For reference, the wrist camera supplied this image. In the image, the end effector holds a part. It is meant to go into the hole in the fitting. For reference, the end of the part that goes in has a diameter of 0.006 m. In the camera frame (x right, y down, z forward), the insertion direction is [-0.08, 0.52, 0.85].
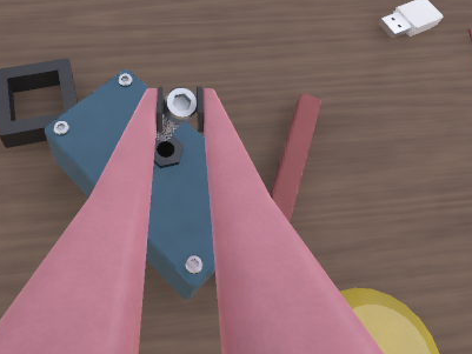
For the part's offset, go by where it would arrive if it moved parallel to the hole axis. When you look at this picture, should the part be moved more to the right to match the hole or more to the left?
right
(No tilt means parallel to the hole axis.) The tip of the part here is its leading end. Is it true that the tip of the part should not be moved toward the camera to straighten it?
No
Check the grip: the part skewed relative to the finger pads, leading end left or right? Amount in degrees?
10° left
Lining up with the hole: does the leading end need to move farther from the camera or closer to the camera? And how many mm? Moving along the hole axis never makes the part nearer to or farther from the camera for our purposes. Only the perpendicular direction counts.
2 mm farther
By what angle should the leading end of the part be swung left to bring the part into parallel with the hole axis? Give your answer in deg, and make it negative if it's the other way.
-6
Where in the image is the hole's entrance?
(165, 149)
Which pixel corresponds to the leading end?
(162, 133)
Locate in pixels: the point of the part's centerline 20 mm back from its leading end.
(170, 119)
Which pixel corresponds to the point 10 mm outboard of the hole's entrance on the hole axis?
(167, 137)
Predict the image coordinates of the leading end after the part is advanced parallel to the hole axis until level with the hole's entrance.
(160, 152)
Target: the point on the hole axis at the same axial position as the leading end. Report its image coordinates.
(167, 130)
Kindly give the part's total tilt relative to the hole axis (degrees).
16
